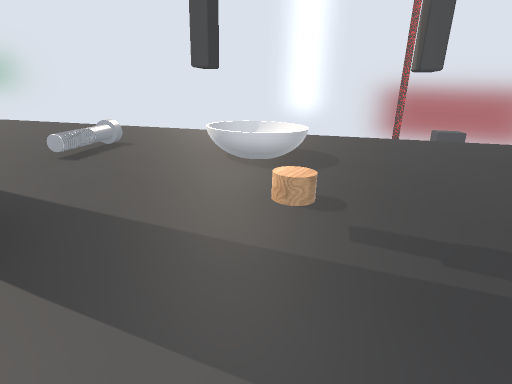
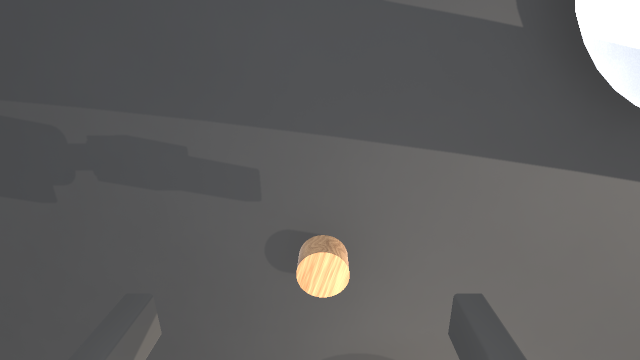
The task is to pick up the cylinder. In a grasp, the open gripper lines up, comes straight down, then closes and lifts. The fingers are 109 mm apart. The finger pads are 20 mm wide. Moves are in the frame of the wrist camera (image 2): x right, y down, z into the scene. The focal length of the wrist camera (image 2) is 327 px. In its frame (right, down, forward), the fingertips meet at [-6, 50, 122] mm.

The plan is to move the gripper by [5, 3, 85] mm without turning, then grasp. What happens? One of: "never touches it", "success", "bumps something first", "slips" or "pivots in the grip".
success
